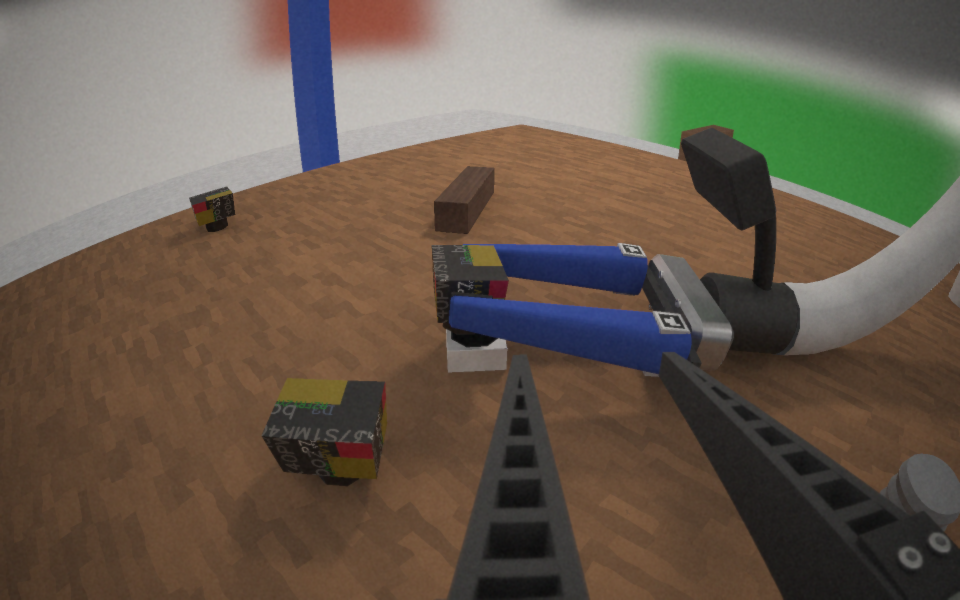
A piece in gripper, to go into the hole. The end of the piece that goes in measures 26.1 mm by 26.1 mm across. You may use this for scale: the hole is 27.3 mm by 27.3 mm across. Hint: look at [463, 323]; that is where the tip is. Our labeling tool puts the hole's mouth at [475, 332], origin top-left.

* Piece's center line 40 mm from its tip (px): [467, 261]
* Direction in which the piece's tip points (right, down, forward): [-0.07, 0.88, 0.47]
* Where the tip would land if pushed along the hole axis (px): [464, 333]

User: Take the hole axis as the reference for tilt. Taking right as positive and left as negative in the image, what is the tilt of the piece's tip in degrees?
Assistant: -4°

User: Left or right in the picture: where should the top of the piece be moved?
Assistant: Left

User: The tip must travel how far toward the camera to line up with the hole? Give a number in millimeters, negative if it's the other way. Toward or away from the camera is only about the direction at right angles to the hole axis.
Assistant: -1
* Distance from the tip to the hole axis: 7 mm
